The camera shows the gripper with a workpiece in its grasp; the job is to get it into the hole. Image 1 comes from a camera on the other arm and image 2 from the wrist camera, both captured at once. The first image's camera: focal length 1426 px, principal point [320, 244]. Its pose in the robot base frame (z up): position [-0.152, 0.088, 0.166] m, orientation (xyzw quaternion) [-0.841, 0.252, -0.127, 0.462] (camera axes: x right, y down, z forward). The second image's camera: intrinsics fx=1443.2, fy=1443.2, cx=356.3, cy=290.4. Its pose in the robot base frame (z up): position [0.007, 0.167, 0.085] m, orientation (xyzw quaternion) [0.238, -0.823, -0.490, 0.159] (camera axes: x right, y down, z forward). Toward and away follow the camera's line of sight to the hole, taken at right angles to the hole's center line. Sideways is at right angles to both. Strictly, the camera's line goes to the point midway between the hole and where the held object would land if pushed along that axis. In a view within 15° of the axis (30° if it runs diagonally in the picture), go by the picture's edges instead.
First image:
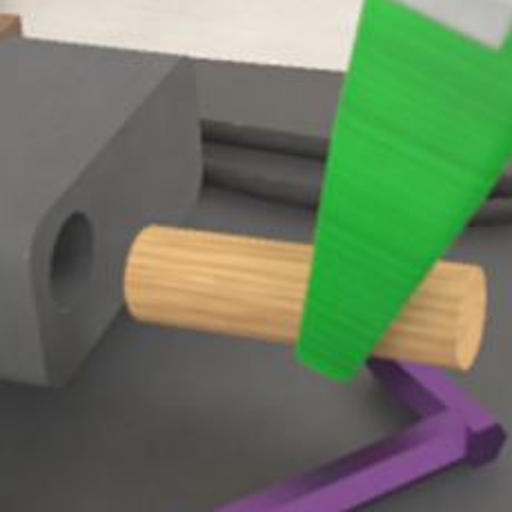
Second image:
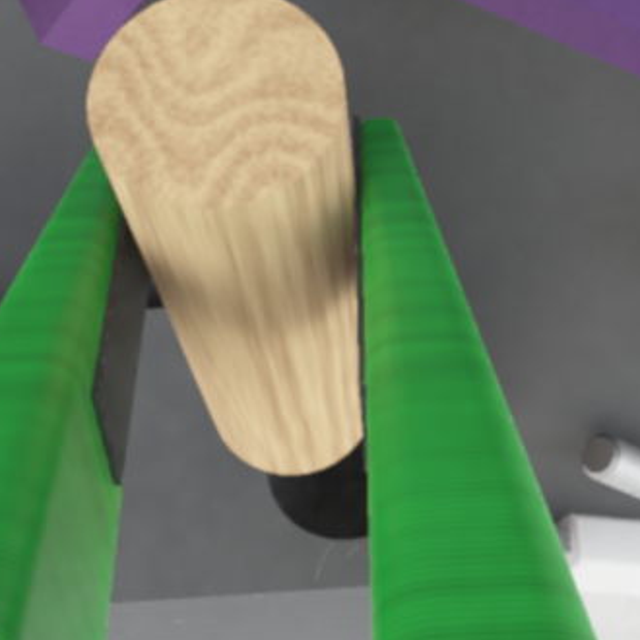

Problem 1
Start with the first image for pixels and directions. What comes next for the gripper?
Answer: Swing the workpiece's tail end 6 degrees away from the camera, pivoting on its leading end. Shift the workpiece 4.8 mm toward the camera. Then guide it straight in.
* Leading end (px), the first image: [148, 273]
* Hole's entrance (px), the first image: [72, 261]
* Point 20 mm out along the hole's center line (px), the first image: [176, 277]
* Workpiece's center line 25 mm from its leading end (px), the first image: [275, 290]
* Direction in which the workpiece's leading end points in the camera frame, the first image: [-0.93, -0.11, 0.36]
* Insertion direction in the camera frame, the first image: [-0.96, -0.14, 0.25]
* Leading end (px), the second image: [292, 395]
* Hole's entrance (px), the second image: [346, 461]
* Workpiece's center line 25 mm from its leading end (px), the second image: [268, 301]
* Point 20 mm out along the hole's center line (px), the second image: [319, 389]
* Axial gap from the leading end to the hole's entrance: 12.8 mm
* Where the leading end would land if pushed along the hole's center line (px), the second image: [312, 440]
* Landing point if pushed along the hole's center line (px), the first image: [83, 263]
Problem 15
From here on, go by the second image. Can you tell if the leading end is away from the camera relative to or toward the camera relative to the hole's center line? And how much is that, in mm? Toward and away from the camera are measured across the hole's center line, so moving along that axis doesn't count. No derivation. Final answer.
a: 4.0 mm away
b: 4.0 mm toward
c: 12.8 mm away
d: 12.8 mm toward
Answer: a
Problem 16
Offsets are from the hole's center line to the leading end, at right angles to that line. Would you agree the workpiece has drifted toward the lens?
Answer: No
